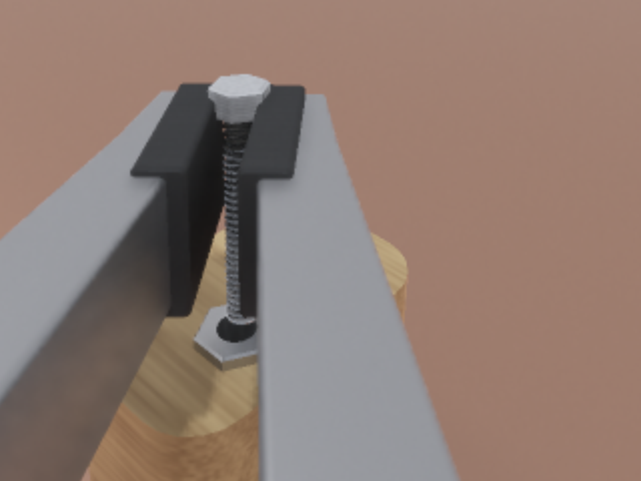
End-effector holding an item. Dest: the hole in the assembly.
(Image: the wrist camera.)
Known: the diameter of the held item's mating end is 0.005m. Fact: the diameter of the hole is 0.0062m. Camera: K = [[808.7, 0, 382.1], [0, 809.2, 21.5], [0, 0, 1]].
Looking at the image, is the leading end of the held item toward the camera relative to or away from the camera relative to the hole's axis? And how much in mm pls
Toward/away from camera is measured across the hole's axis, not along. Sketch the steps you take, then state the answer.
Tip at [242, 315], hole at [236, 327]
Gap along the axis ≈ 1.3 mm
Pushed straight in, it lands at [242, 322]
Its miss has a component of 4.6 px away from the camera
Scale that way ≈ 4.71 px/mm
Offset = 4.6 / 4.71 = 1.0 mm
Answer: Away, 1.0 mm
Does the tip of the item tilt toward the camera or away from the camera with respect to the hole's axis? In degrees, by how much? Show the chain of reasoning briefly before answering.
If it were straight, the item would be seen about 48° from end-on
It's seen about 54° from end-on
Its upper end leans 54 - 48 = 6° away from the camera, so its tip points toward the camera
Answer: Toward, 6°
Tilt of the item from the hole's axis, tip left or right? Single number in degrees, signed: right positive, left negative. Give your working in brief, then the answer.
Tip at [242, 315]
30 mm back along its center line: [240, 136]
If it were straight, that would be at [238, 147]
The difference has a component of 2.1 px right
At about 7.16 px/mm, that's 2.1 / 7.16 = 0.3 mm
Its upper end leans asin(0.3 / 30) = 1° that way, so its tip points left
Answer: -1
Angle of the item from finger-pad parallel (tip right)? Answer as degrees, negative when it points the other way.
0
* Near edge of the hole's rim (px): [237, 342]
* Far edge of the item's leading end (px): [242, 306]
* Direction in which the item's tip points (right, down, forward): [-0.04, 0.96, 0.27]
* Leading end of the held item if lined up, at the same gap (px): [236, 320]
